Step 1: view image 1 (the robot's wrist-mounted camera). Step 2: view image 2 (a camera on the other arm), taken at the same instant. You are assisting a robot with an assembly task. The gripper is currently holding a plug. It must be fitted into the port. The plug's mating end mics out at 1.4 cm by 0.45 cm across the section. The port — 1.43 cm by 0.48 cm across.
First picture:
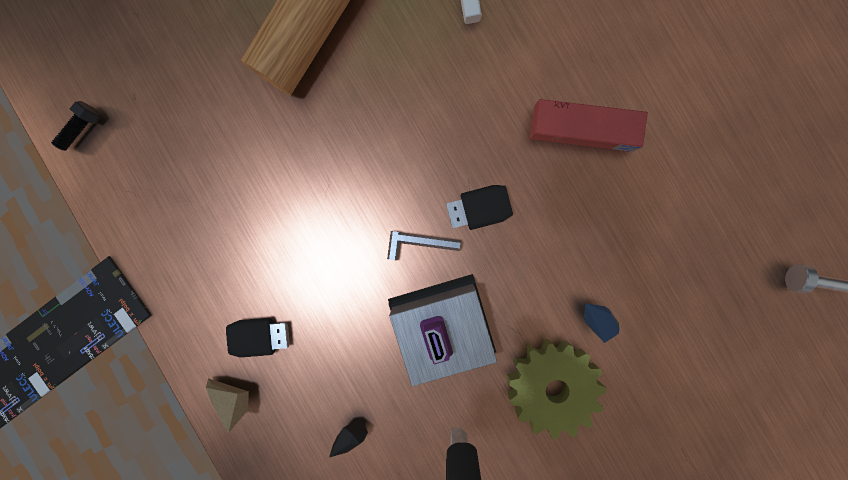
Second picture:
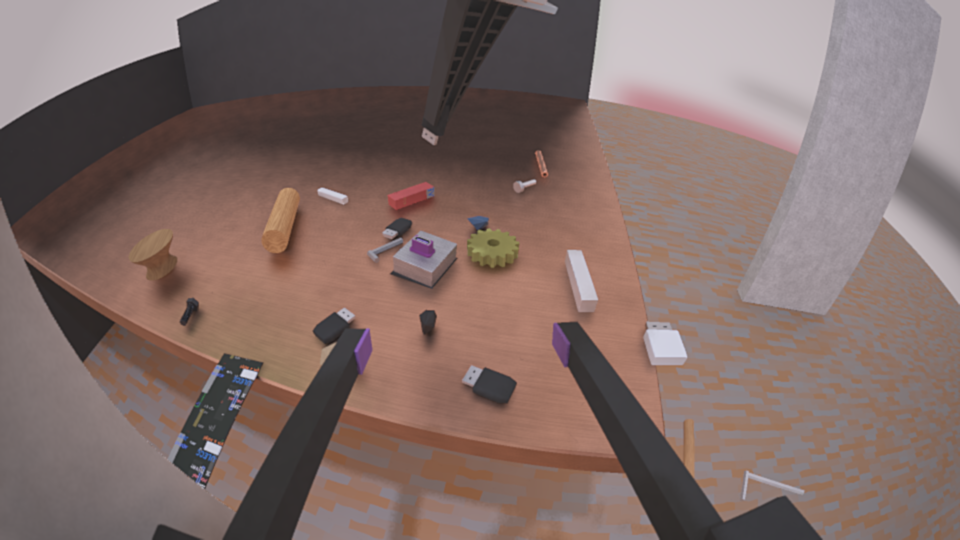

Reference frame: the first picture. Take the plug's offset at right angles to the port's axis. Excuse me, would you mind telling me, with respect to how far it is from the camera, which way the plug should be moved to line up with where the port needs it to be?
Farther from the camera
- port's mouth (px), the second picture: (422, 240)
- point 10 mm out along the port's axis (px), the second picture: (422, 230)
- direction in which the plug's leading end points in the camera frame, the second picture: [-0.29, 0.63, 0.72]
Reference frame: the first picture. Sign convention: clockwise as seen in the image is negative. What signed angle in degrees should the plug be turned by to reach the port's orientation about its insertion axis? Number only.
17
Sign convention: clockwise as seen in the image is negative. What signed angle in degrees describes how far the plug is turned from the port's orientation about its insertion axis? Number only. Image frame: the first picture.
-17
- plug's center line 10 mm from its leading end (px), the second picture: (432, 129)
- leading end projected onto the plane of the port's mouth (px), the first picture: (448, 341)
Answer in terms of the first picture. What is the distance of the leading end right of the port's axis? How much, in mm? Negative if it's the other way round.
6
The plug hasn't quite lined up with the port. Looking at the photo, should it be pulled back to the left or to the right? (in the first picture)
It should be pulled back to the left.
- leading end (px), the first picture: (458, 447)
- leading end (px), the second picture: (429, 140)
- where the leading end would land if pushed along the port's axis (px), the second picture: (425, 236)
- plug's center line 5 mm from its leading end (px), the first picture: (459, 461)
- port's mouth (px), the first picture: (436, 345)
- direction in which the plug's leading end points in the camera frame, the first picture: [0.00, -0.30, 0.95]
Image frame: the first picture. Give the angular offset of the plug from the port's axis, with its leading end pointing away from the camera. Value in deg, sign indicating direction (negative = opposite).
-12
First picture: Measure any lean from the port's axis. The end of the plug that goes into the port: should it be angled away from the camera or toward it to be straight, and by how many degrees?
Away from the camera, 12°
